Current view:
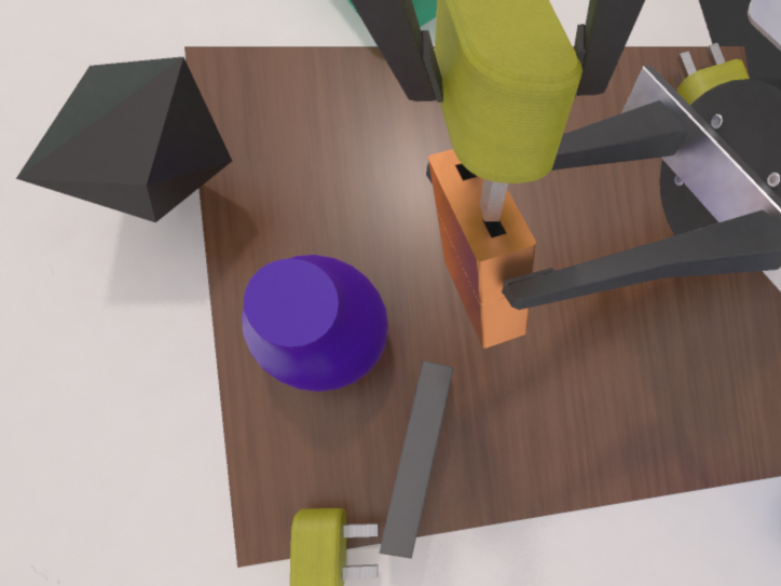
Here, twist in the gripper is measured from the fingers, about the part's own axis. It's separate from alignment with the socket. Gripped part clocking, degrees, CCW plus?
+14°

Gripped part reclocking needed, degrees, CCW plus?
-14°

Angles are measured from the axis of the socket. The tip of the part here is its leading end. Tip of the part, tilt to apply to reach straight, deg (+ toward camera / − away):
-3°

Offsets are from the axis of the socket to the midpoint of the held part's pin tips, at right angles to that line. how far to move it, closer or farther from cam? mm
closer, 2.6 mm

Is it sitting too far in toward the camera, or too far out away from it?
Too far out away from it

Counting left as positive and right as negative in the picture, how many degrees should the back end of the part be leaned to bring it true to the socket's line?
10°

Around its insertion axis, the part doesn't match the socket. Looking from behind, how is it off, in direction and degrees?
Clockwise by 9°
